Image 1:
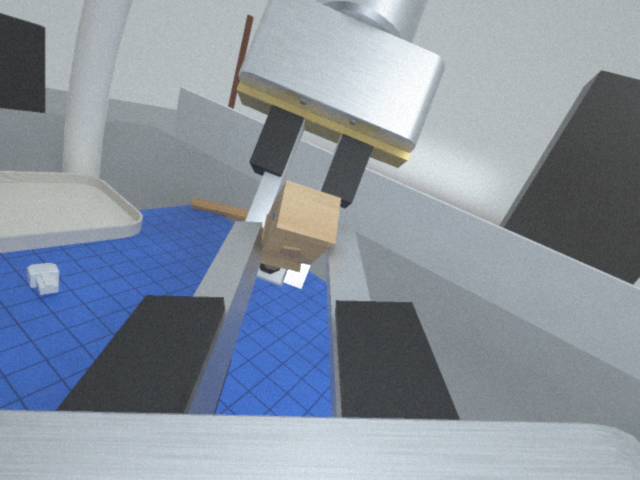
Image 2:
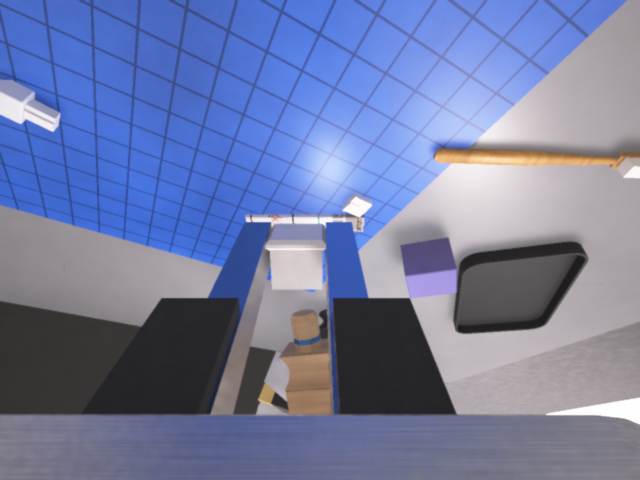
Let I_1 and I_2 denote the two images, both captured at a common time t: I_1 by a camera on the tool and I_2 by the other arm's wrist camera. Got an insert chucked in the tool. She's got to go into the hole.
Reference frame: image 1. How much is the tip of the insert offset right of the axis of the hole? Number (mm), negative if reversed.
2
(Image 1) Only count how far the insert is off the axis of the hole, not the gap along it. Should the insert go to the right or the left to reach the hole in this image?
The left
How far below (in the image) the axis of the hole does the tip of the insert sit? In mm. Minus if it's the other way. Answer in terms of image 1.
0
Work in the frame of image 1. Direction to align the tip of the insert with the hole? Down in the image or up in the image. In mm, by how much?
0 mm
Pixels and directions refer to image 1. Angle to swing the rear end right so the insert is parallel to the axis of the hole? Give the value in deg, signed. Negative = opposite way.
-15
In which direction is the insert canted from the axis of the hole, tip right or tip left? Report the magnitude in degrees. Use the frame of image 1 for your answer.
15° left
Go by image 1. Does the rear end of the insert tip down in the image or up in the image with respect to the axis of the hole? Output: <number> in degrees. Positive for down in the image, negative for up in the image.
-13
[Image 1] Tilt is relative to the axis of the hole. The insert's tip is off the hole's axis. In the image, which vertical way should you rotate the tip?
Up
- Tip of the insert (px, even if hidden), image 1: (271, 259)
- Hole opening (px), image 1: (270, 261)
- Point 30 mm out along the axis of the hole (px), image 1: (268, 257)
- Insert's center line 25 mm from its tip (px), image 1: (283, 245)
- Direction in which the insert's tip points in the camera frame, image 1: [-0.36, 0.33, 0.87]
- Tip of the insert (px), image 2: (303, 312)
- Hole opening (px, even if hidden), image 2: (298, 277)
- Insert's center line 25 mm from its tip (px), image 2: (311, 360)
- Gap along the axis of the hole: 20 mm
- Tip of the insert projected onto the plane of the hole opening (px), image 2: (302, 278)
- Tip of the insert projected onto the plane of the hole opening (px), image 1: (272, 261)
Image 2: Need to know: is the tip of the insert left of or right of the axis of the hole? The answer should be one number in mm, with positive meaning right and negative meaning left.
2
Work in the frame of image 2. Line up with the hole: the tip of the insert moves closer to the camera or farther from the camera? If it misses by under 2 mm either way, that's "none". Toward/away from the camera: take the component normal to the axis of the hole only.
none
